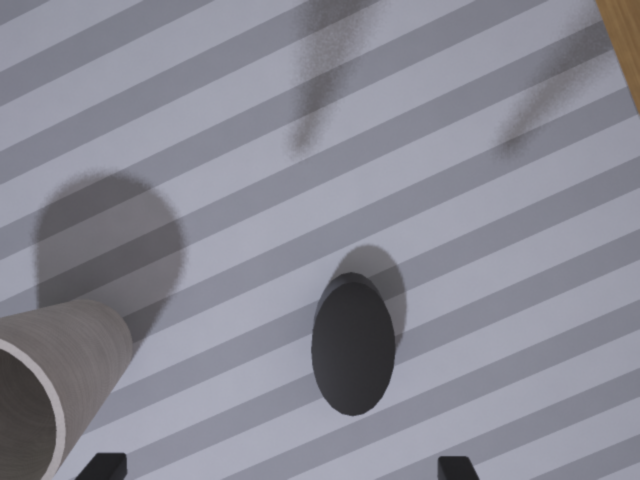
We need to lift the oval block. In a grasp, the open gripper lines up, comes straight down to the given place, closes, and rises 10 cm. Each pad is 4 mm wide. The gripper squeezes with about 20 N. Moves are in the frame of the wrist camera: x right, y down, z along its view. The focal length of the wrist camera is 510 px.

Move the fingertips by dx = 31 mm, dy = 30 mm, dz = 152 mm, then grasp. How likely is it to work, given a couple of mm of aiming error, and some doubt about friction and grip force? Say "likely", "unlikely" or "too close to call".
unlikely

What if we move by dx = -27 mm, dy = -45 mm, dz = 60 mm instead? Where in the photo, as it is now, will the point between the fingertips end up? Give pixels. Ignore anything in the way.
[226, 285]

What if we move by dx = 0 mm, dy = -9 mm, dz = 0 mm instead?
[281, 433]

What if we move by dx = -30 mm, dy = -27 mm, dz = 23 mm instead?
[194, 352]
